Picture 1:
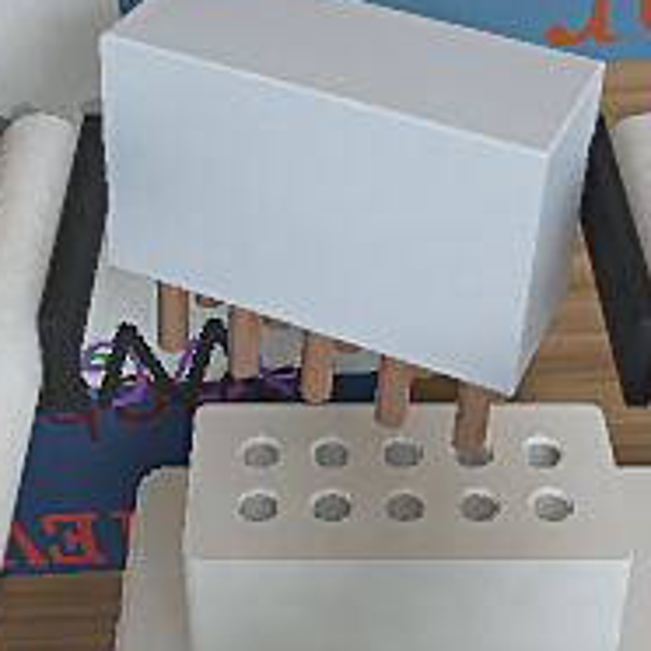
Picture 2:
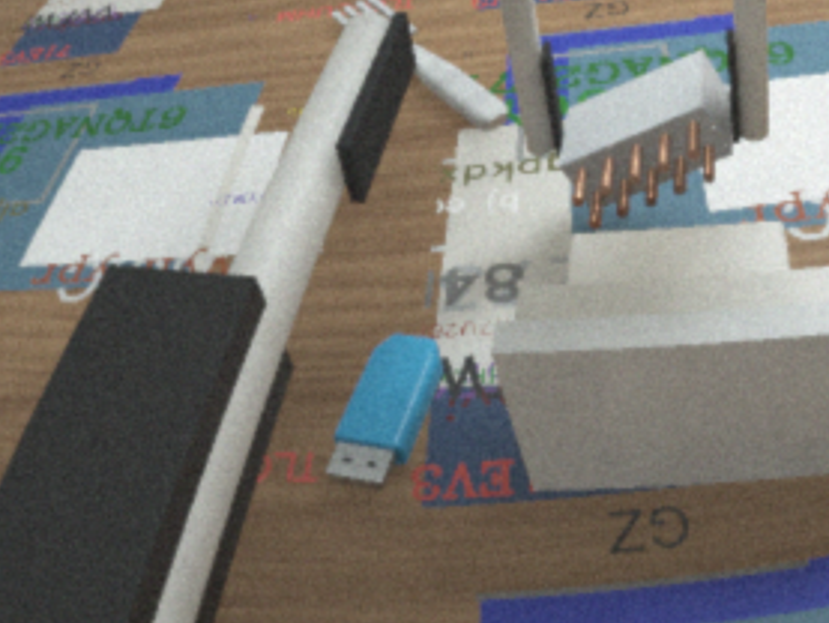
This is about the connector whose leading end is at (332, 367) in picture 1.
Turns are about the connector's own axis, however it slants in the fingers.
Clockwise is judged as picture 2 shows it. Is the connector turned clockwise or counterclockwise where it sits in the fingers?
counterclockwise
